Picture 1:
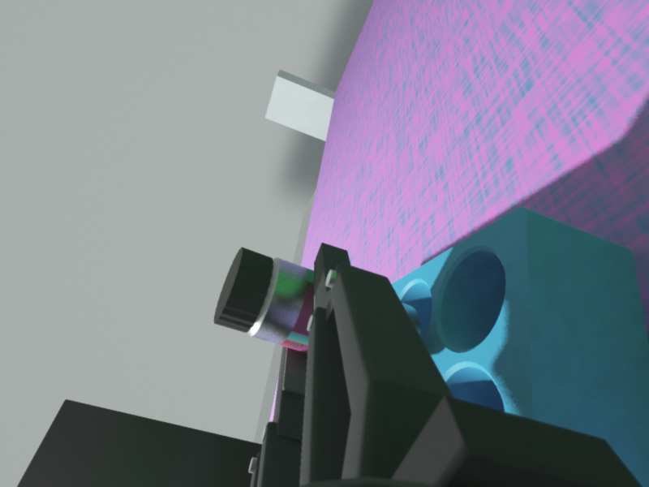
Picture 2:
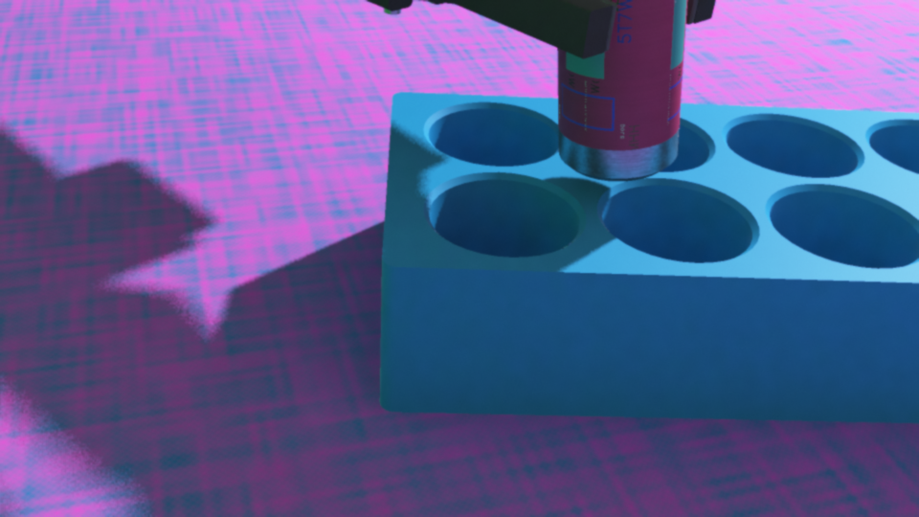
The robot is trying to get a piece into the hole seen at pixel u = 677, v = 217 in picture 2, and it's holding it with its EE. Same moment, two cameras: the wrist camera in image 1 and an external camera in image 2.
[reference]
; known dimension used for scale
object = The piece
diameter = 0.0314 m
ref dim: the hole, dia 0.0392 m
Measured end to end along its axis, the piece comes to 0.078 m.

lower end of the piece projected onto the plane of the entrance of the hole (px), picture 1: (421, 346)
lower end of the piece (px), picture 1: (401, 341)
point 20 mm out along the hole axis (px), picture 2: (692, 149)
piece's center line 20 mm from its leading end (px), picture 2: (619, 87)
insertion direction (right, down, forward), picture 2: [-0.06, 0.83, 0.56]
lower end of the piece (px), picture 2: (617, 156)
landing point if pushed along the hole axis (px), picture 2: (612, 186)

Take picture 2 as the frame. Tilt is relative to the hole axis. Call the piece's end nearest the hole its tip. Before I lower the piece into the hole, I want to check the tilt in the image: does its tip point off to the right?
Yes

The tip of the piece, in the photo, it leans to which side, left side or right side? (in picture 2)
right

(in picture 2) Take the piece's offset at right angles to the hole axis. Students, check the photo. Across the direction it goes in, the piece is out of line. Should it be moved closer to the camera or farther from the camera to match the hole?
Closer

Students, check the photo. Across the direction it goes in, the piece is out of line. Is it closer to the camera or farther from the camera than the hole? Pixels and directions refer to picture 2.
Farther
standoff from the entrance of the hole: 9.3 mm

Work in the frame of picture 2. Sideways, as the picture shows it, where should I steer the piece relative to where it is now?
Further right

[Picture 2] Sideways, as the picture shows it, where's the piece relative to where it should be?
Too far left
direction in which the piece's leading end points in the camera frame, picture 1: [0.89, 0.35, 0.29]
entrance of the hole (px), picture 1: (407, 320)
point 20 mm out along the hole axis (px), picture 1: (370, 308)
